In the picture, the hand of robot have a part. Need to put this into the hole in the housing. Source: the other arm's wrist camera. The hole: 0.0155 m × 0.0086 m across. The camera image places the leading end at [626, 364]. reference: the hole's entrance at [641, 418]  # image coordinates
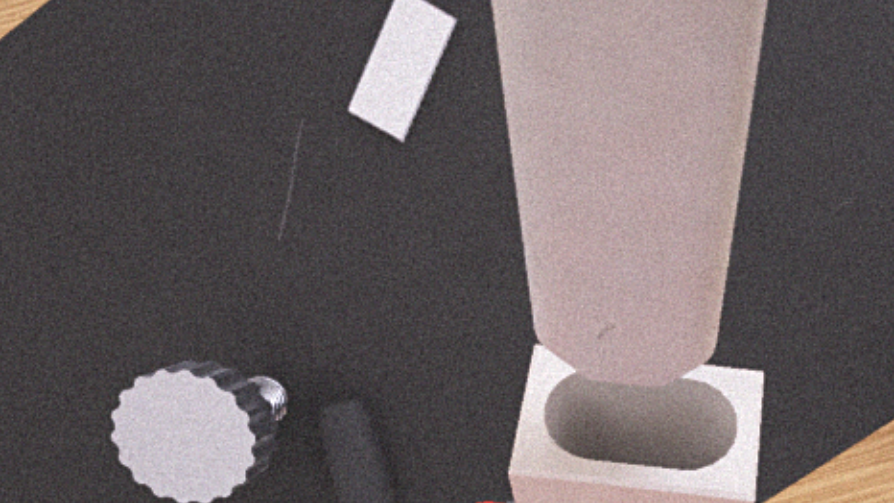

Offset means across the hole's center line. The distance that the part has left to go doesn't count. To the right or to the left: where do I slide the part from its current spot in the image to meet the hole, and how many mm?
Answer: To the right, 1 mm
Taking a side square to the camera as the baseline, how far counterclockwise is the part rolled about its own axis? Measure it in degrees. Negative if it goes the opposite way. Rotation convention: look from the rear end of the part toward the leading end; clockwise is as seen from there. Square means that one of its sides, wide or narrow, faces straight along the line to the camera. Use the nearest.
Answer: -7
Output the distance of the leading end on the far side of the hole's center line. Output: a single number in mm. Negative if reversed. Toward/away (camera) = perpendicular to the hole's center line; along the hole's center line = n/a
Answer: 0
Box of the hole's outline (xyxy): [543, 368, 737, 470]
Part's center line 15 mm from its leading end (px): [627, 219]
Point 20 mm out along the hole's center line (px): [646, 249]
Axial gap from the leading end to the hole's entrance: 7 mm
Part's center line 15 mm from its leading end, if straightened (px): [626, 220]
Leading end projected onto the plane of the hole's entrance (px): [626, 417]
